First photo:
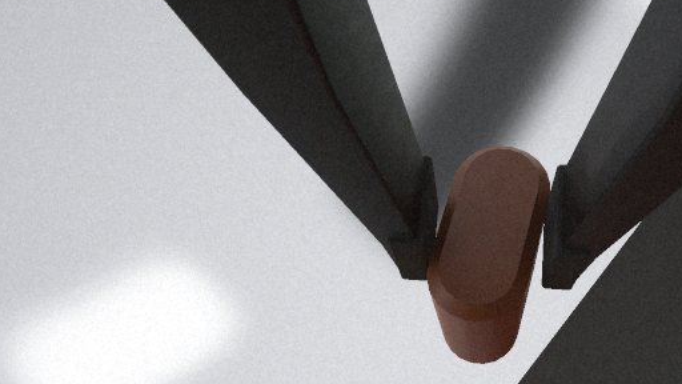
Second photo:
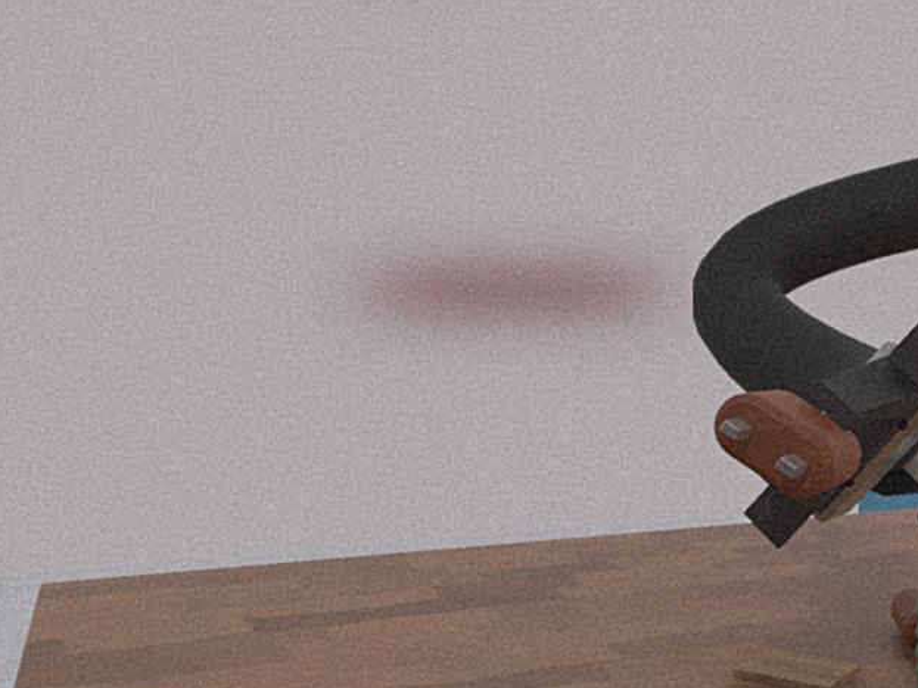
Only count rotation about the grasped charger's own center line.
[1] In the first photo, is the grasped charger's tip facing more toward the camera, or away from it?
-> Away
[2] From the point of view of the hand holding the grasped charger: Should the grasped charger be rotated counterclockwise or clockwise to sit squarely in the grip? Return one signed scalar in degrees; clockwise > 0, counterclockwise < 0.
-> -10.7
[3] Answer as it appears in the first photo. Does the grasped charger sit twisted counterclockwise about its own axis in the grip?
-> No
